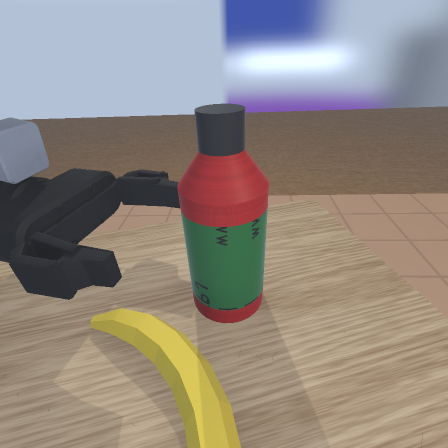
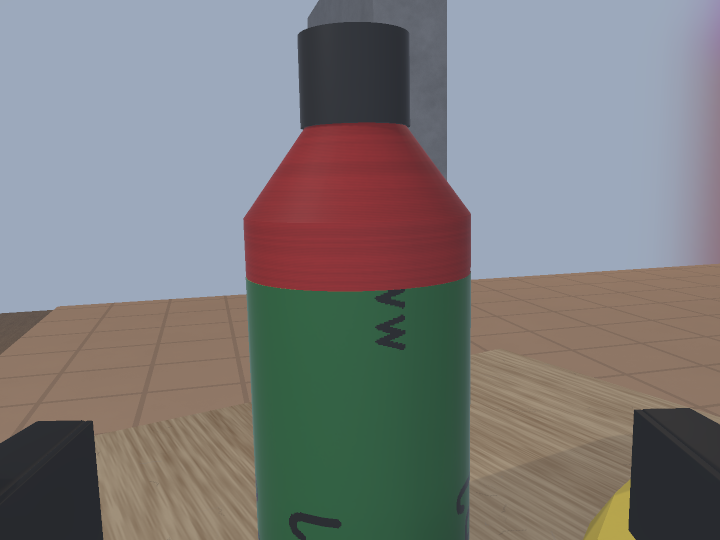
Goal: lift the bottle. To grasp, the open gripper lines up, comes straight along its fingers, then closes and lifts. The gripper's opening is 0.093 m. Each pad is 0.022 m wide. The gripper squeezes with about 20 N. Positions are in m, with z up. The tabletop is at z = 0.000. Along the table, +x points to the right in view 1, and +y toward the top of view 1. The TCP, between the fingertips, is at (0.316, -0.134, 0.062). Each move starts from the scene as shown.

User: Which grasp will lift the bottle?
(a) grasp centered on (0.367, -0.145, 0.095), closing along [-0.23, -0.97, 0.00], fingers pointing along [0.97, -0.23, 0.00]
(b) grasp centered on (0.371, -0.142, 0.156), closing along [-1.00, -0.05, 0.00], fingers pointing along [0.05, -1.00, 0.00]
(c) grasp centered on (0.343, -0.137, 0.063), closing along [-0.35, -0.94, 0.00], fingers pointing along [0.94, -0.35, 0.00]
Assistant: (a)

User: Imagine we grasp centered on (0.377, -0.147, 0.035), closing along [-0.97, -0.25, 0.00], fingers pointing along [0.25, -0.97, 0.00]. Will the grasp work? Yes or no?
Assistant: Yes

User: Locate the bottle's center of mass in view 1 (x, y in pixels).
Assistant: (225, 235)

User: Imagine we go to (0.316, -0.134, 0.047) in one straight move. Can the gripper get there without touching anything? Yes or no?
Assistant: Yes

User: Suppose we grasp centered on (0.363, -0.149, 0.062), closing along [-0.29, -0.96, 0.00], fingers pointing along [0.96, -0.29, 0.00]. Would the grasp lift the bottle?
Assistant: Yes.

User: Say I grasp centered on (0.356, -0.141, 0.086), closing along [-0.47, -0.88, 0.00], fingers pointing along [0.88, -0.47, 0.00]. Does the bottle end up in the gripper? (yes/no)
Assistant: no

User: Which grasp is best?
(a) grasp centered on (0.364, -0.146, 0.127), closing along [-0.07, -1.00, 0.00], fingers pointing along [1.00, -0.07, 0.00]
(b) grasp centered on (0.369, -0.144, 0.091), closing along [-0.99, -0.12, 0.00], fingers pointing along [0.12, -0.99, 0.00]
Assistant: (b)
